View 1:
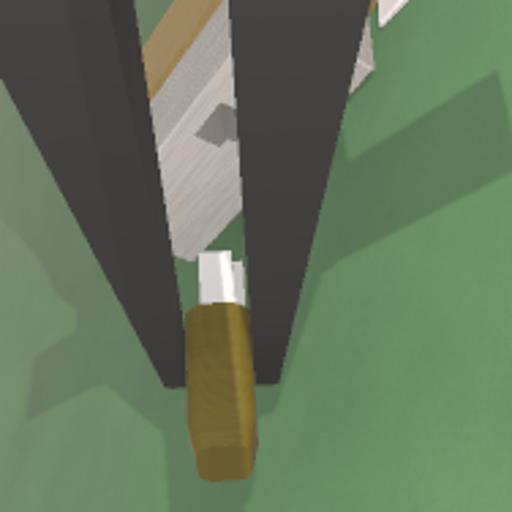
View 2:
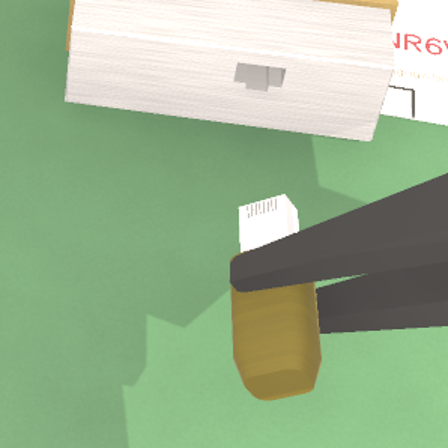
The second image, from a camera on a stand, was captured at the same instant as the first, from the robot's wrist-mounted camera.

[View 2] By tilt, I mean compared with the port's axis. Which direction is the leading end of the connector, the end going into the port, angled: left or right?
left

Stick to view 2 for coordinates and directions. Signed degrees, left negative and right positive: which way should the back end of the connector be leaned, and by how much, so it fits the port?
-2.7°

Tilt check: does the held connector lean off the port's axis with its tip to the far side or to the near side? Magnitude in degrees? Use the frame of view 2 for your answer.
Near side, 0.7°

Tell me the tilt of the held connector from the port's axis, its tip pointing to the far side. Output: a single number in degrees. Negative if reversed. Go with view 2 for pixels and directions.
-0.7

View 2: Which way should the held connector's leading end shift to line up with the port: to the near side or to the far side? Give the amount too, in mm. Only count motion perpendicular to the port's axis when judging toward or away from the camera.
Far side, 2 mm

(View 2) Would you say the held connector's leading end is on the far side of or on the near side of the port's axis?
Near side

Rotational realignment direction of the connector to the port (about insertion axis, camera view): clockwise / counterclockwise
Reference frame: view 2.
clockwise
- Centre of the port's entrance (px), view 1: (220, 125)
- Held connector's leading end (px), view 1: (216, 269)
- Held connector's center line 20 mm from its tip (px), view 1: (219, 347)
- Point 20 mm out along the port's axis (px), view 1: (220, 190)
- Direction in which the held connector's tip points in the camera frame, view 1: [-0.06, -0.84, 0.53]
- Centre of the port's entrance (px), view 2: (259, 75)
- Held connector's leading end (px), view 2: (267, 207)
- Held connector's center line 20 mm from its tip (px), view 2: (272, 280)
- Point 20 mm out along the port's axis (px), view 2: (259, 134)
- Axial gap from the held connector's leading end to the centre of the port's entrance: 44 mm
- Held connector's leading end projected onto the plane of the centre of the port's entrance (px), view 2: (267, 70)
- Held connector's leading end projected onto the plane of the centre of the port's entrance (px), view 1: (216, 117)

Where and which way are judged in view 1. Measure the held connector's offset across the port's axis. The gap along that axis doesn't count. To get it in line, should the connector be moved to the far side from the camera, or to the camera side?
To the far side from the camera, 2 mm.

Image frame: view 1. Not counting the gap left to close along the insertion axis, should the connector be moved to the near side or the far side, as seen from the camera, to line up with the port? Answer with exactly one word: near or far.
far
